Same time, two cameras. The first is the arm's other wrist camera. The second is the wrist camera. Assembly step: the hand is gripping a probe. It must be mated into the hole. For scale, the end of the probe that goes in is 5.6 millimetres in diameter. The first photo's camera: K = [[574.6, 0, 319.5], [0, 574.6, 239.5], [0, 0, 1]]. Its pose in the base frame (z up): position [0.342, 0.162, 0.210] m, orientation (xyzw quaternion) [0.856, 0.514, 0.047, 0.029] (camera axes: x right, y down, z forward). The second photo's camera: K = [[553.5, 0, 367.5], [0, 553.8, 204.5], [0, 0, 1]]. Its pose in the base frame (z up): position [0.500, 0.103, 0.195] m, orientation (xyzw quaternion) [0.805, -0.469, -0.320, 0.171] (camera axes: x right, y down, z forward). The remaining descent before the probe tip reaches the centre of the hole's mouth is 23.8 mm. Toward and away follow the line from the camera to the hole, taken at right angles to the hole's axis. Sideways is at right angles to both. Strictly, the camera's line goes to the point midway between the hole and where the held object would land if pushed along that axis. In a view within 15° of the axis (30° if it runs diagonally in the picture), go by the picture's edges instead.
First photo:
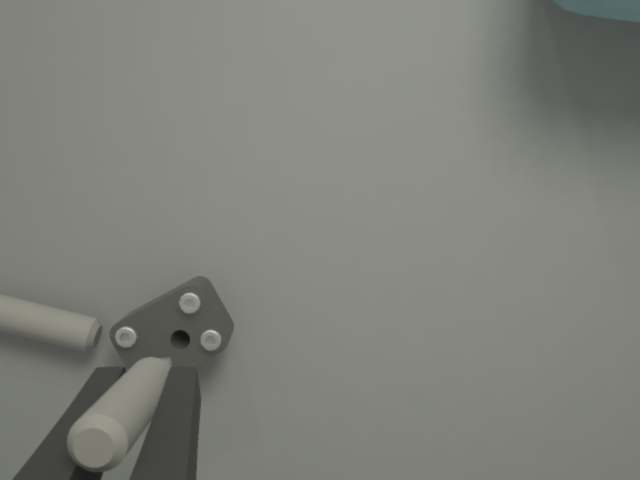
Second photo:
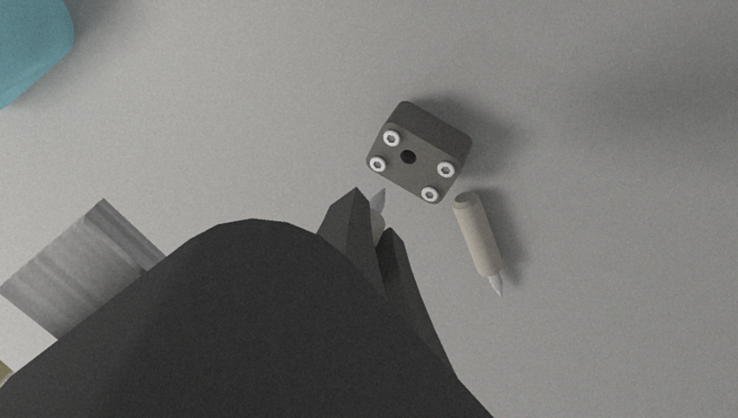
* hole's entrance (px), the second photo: (408, 157)
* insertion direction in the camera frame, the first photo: [-0.05, -0.10, 0.99]
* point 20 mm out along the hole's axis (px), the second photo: (391, 185)
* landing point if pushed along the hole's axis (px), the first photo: (184, 337)
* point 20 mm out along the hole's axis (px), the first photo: (167, 357)

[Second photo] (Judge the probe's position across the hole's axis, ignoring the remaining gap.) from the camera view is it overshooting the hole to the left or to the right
to the left
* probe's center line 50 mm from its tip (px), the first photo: (107, 431)
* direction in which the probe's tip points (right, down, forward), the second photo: [0.32, -0.61, 0.72]
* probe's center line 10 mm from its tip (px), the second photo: (375, 206)
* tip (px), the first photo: (169, 358)
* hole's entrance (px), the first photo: (180, 339)
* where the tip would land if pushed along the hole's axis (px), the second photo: (404, 155)
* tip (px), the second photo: (384, 189)
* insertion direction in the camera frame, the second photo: [0.36, -0.58, 0.74]

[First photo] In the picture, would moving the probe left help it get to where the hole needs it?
Yes
